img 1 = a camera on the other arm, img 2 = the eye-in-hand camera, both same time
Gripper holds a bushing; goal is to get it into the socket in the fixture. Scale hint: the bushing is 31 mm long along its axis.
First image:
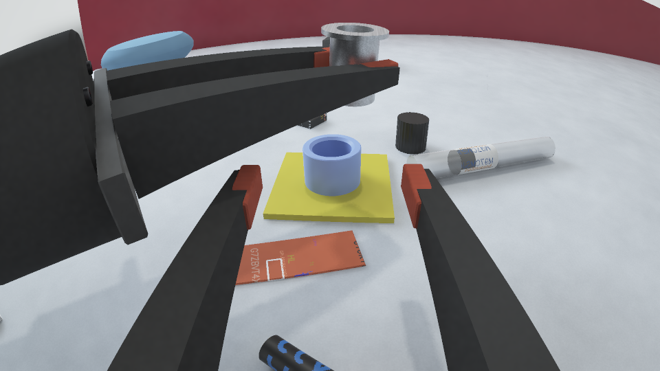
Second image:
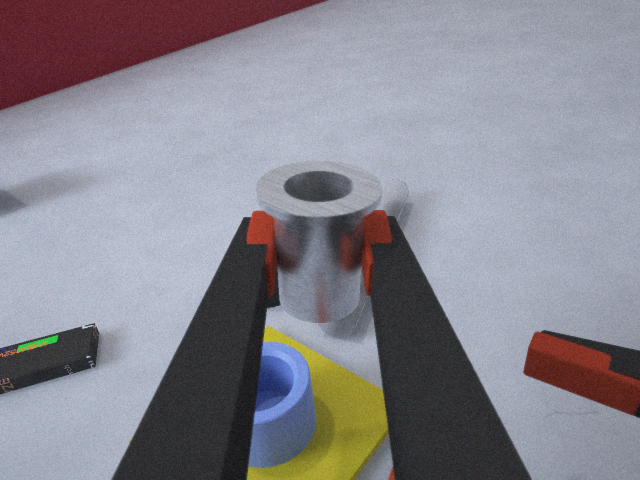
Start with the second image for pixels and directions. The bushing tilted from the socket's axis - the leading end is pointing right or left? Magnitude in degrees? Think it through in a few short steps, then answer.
Leading end at (319, 295)
30 mm back along its center line: (318, 188)
If it were straight, that would be at (307, 188)
The difference has a component of 10.7 px right
At about 4.57 px/mm, that's 10.7 / 4.57 = 2.3 mm
Its tail end leans asin(2.3 / 30) = 4° that way, so its leading end points left
So: 4 deg left

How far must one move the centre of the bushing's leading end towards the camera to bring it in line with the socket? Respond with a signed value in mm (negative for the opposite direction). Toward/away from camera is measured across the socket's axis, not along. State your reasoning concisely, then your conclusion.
The second image: leading end at (319, 295), socket at (258, 378)
The first image: leading end at (351, 97), socket at (331, 146)
Let g be the gap along the axis, d the offset away from the second image's camera, and s the offset to the right in the second image
s ≈ 20.2 mm
In the second image it looks 15.5 mm out along the axis: 0.67 g + 0.74 d - 0.08 s = 15.5
In the first image it looks 9.0 mm across the axis (right is positive): 0.71 d + 0.71 s = 9.0
Solving: g = 33.9 mm, d = -7.5 mm
So: -7.5
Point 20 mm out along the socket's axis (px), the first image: (331, 110)
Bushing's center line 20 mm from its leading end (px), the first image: (354, 53)
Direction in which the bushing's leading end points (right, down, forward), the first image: [-0.03, 0.80, 0.60]
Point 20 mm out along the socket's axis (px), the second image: (247, 329)
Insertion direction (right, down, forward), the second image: [0.09, 0.84, 0.54]
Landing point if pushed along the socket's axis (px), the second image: (329, 384)
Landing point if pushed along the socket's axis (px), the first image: (350, 164)

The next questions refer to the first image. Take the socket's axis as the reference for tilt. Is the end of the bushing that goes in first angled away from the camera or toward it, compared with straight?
away
